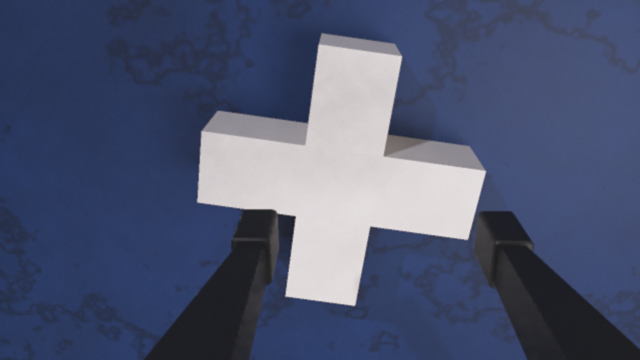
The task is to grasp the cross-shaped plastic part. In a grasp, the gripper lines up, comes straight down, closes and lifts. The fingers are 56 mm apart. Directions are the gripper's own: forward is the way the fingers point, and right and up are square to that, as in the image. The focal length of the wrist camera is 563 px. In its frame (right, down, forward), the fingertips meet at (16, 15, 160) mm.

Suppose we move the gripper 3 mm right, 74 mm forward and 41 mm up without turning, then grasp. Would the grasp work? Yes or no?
Yes

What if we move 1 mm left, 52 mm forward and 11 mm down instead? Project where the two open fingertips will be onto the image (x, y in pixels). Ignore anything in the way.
(292, 193) and (441, 194)
